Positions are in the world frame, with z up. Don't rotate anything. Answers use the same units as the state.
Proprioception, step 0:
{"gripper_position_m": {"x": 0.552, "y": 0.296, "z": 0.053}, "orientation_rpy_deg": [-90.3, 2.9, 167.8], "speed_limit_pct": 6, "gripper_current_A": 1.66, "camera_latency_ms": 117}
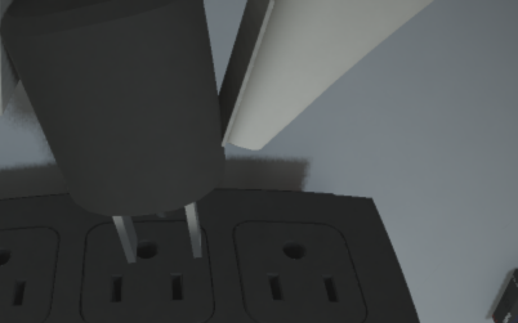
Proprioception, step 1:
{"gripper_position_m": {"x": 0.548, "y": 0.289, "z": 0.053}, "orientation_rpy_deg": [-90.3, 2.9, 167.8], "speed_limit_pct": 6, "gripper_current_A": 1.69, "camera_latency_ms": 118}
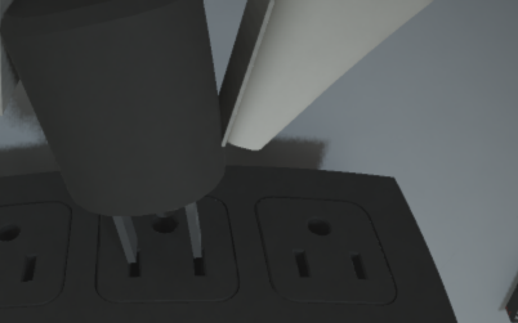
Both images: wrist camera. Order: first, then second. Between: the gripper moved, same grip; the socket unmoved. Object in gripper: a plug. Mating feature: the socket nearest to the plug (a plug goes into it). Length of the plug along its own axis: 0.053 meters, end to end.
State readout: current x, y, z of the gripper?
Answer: {"x": 0.548, "y": 0.289, "z": 0.053}
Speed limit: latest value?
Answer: 6%
